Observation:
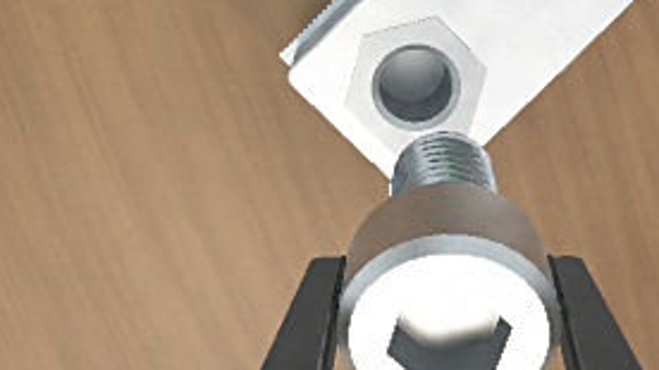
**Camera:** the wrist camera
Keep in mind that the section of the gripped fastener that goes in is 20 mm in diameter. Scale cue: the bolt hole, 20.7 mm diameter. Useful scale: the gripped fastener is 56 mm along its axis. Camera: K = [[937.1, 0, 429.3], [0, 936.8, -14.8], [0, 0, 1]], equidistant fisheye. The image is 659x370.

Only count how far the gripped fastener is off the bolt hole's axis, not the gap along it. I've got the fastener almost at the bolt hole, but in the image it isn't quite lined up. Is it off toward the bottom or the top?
top
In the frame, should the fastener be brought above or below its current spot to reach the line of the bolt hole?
Below
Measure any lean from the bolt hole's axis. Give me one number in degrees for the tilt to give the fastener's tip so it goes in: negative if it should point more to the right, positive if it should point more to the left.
+4.5°
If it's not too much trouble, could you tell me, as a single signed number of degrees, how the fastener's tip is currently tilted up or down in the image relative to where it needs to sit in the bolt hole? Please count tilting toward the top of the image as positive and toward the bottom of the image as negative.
+4.4°
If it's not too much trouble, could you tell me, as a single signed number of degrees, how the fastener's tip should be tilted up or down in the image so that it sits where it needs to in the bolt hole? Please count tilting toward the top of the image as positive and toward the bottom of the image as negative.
-4.4°
